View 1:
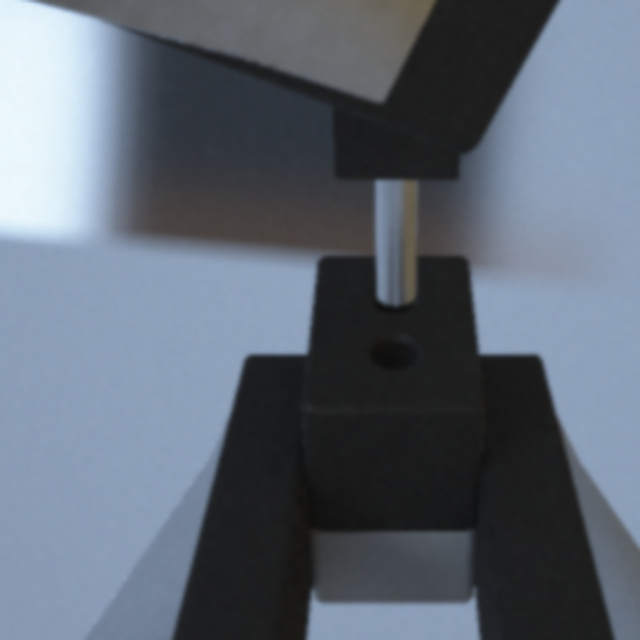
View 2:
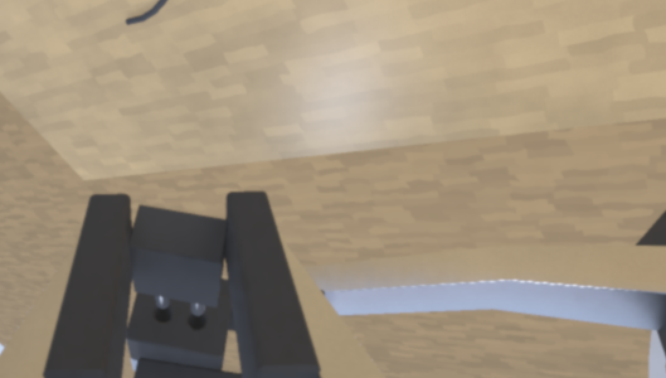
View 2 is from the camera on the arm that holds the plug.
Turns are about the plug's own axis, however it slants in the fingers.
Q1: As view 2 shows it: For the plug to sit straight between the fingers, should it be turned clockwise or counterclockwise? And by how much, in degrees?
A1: Counterclockwise, 12.5°

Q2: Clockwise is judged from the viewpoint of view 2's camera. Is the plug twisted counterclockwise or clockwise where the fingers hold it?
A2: Clockwise

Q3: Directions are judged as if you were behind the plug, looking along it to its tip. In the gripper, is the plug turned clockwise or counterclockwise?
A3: Clockwise

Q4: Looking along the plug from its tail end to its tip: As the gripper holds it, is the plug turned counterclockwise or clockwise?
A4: Clockwise
